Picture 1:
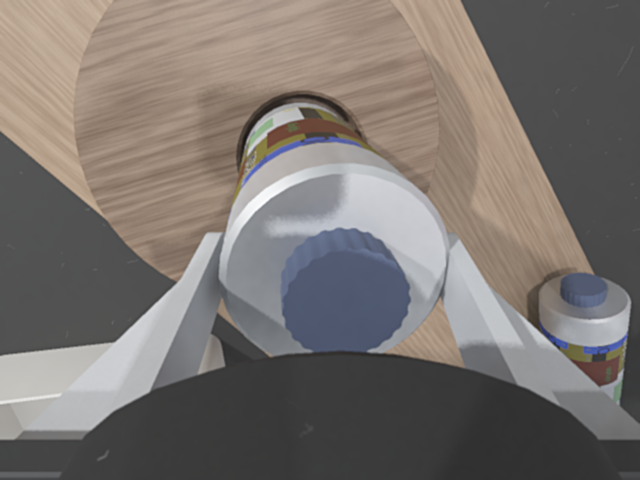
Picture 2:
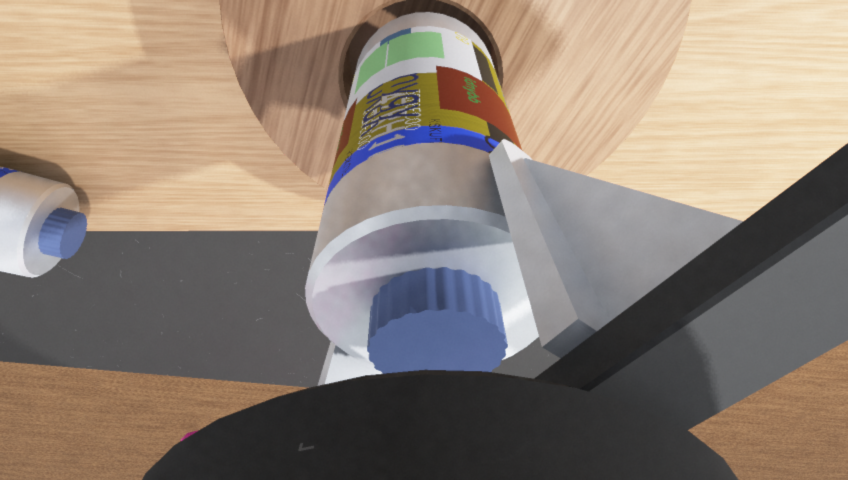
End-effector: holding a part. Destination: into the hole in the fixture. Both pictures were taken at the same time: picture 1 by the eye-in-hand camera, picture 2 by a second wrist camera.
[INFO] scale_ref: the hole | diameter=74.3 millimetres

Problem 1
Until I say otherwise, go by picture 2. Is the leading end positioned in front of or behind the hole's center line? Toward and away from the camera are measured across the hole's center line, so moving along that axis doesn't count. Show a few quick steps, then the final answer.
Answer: Picture 2: leading end at (424, 85), hole at (420, 85)
Picture 1: leading end at (301, 161), hole at (304, 161)
Let g be the gap along the axis, d the offset away from picture 2's camera, and s the offset to the right in picture 2
s ≈ 1.8 mm
In picture 2 it looks 0.0 mm out along the axis: 0.41 g + 0.91 d - 0.01 s = 0.0
In picture 1 it looks -1.6 mm across the axis (right is positive): 0.94 d - 0.34 s = -1.6
Solving: g = 2.4 mm, d = -1.1 mm
Final answer: In front
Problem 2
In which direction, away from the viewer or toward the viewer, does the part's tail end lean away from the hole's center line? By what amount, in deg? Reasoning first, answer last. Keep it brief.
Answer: If it were straight, the part would be seen about 24° from end-on
It's seen about 24° from end-on
Its tail end leans 24 - 24 = 0°
Final answer: 0°
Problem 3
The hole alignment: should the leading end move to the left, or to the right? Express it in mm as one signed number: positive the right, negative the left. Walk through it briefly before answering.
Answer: Leading end at (424, 85), hole at (420, 85)
Gap along the axis ≈ 2.5 mm
Pushed straight in, it lands at (424, 83)
Its miss has a component of 3.7 px to the right
Scale that way ≈ 2.1 px/mm
Offset = 3.7 / 2.1 = 1.8 mm
Final answer: -1.8
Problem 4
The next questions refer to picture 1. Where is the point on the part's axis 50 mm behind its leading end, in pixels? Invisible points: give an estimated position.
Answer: (309, 187)
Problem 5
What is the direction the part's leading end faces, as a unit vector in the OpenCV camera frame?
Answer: [-0.14, -0.42, 0.90]
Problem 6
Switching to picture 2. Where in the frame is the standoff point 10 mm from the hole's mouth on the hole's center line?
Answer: (421, 94)
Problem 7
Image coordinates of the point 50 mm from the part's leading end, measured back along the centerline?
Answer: (427, 140)
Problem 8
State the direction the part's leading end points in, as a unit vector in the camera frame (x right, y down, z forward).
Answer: [-0.02, -0.68, 0.73]
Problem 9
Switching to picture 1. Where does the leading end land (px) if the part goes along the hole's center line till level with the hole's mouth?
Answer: (300, 160)
